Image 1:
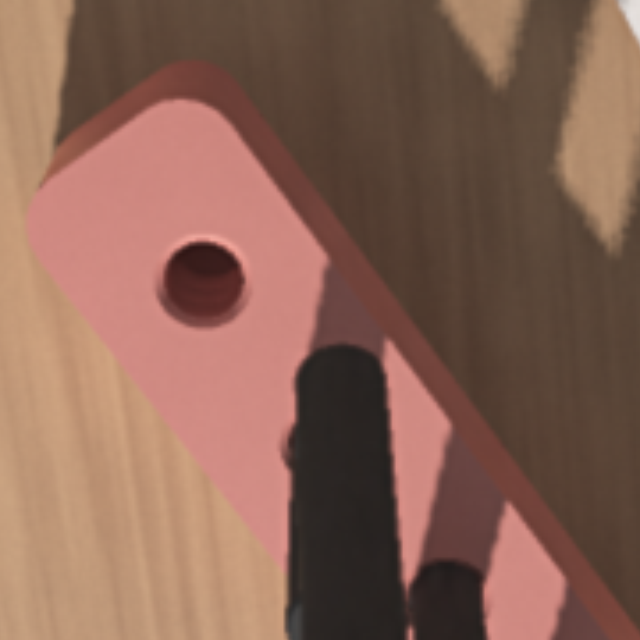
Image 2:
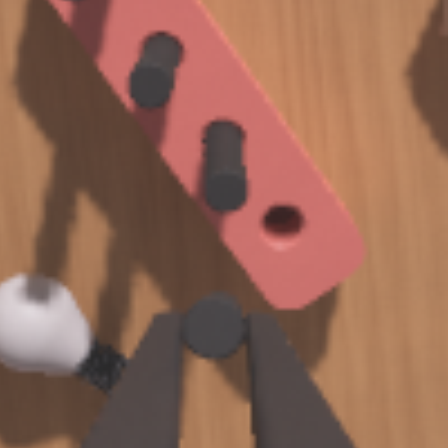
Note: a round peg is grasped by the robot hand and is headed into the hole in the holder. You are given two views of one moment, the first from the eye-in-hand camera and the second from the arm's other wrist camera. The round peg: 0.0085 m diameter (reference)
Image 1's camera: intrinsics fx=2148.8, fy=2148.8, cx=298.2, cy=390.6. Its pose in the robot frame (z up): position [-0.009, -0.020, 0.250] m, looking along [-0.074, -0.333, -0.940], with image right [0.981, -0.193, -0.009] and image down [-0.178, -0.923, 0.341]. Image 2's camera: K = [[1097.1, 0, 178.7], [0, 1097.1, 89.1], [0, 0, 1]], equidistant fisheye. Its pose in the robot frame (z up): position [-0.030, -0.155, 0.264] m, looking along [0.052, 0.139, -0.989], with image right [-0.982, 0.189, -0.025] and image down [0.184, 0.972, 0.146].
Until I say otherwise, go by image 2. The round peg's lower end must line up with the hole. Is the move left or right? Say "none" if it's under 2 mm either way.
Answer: right

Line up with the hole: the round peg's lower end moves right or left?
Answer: right

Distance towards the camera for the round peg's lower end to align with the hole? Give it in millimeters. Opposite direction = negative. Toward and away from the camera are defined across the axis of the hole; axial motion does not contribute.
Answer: 2.6

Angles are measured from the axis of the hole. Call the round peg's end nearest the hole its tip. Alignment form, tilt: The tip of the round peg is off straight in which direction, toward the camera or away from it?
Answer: The tip is off straight by 18° away from the camera.

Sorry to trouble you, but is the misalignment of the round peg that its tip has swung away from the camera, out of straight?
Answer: Yes
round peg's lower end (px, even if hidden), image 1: (340, 378)
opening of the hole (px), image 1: (203, 282)
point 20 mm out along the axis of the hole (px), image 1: (193, 339)
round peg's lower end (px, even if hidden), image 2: (219, 313)
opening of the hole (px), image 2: (282, 225)
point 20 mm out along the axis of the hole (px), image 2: (288, 251)
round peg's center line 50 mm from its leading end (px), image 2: (215, 324)
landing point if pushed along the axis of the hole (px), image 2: (217, 245)
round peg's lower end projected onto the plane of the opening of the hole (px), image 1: (336, 240)

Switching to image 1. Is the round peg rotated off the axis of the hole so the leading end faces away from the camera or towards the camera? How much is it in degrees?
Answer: towards, 18°

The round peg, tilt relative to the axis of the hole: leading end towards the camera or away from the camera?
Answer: towards

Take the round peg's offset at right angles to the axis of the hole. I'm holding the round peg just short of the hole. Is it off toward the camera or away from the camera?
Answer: It's off toward the camera.

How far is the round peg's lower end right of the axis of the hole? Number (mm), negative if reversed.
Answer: 14.3

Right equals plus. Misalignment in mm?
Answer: 14.3 mm
